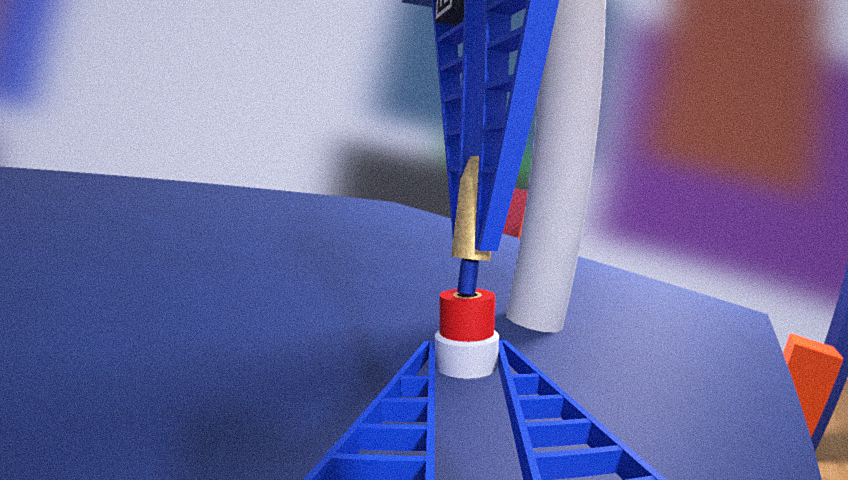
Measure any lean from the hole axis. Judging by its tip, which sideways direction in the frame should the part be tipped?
Right

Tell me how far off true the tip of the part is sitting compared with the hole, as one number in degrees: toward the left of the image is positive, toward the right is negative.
7°

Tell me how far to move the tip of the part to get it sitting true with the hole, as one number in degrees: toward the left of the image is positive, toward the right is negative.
-7°

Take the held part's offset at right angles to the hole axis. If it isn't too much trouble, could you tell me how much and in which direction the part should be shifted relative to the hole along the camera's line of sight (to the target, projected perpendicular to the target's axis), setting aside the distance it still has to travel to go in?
3 mm away from the camera

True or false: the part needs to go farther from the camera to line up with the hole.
True

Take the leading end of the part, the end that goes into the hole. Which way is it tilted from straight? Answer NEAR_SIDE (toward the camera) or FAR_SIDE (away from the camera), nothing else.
NEAR_SIDE
